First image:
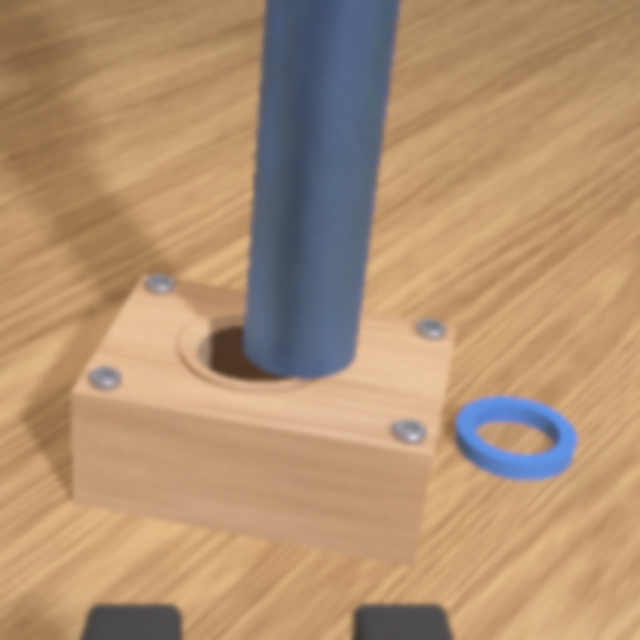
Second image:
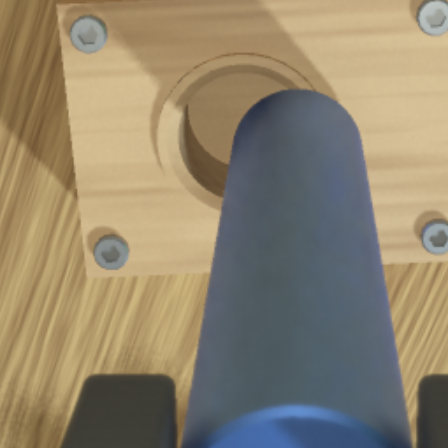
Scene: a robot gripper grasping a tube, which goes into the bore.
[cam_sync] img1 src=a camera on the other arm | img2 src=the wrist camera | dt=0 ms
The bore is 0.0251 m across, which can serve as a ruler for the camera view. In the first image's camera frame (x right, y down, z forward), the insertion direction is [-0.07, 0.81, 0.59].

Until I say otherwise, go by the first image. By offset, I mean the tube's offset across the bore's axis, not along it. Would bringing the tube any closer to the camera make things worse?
Yes
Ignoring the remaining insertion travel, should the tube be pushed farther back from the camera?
Yes.
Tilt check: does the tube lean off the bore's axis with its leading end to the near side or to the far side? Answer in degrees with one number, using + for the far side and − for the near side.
1
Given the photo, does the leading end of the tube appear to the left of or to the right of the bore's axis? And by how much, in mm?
right, 10 mm
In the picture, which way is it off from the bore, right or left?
right
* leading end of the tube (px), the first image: x=299, y=347
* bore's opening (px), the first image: x=255, y=346
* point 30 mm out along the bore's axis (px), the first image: x=265, y=219
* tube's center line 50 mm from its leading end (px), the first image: x=321, y=123
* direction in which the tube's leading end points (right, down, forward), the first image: [-0.07, 0.80, 0.60]
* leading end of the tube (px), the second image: x=297, y=152
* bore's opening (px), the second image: x=244, y=141
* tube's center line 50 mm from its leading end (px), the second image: x=297, y=248
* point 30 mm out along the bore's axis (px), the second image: x=237, y=188
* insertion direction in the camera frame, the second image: [0.00, -0.33, 0.94]
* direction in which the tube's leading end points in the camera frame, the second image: [0.00, -0.35, 0.94]
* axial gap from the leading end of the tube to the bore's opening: 3 mm
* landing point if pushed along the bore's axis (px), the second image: x=297, y=148
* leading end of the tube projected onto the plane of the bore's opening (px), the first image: x=298, y=358
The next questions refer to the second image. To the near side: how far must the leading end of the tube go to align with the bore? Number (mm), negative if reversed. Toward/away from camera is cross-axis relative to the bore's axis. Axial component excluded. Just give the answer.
1
